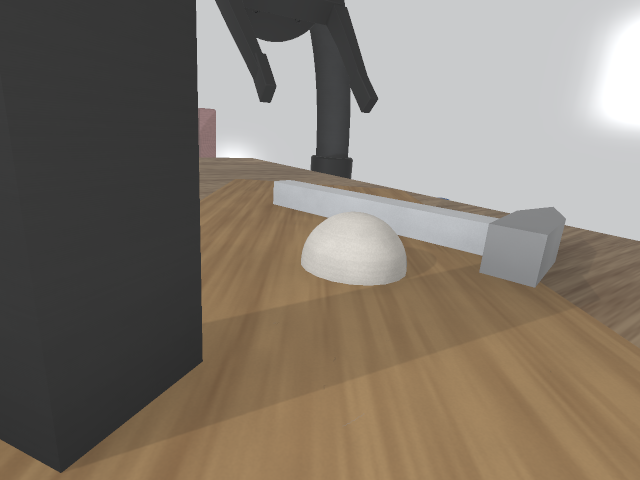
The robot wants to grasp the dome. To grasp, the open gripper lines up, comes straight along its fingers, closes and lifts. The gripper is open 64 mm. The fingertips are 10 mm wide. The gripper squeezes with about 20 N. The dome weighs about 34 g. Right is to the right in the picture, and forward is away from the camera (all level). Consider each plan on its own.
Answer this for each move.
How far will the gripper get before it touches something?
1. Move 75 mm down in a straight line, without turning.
All the way
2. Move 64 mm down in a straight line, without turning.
All the way
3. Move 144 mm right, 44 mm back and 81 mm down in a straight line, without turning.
About 120 mm
